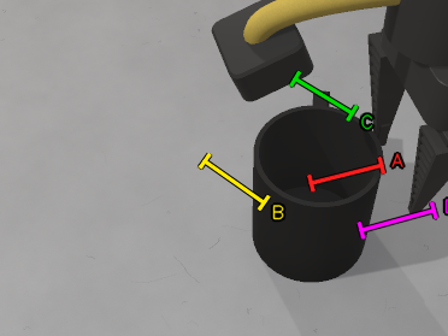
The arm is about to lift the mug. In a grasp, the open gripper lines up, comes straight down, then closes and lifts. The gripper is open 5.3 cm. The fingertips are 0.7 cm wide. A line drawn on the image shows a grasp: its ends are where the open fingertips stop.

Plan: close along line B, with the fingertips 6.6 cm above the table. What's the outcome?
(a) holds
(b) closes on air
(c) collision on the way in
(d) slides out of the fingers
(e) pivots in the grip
c
